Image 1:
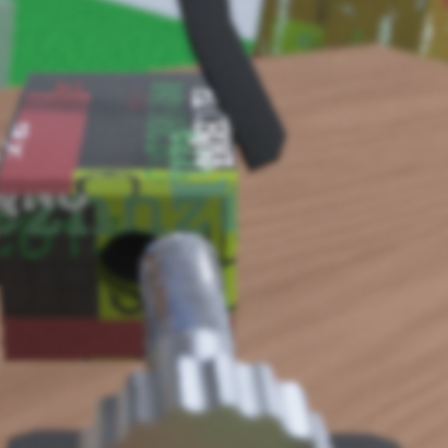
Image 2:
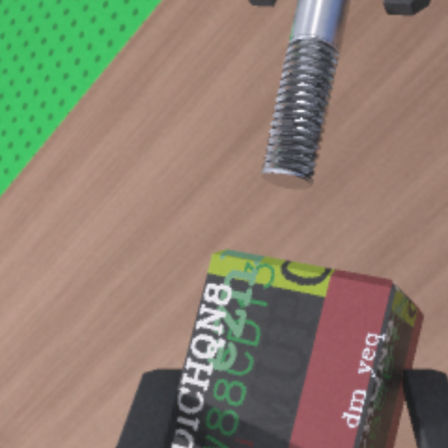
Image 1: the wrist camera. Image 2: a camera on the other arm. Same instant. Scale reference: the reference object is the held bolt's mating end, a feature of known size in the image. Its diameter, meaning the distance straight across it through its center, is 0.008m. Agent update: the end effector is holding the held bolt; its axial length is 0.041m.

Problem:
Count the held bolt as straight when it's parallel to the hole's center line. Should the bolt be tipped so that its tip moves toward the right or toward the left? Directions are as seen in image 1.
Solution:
Its tip should move toward the right.

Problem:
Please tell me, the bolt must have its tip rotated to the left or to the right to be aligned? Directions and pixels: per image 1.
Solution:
To the right.

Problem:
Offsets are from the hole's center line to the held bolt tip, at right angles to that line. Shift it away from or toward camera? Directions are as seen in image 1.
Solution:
Away

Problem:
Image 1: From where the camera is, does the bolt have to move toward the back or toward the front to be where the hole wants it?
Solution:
back

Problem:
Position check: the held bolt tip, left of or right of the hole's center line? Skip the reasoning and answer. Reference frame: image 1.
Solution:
right
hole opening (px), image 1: [135, 265]
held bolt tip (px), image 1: [180, 267]
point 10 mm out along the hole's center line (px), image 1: [132, 307]
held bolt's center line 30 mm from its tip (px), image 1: [198, 434]
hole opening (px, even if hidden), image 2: [310, 273]
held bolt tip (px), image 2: [286, 181]
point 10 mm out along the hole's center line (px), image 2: [326, 209]
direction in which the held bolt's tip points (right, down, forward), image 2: [-0.20, 0.98, -0.09]
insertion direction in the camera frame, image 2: [-0.24, 0.97, -0.08]
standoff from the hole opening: 11.8 mm
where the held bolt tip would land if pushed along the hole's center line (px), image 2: [266, 259]
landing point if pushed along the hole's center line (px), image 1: [179, 220]

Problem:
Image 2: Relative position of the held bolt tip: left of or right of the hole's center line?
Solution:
left

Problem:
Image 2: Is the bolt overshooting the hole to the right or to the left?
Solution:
left
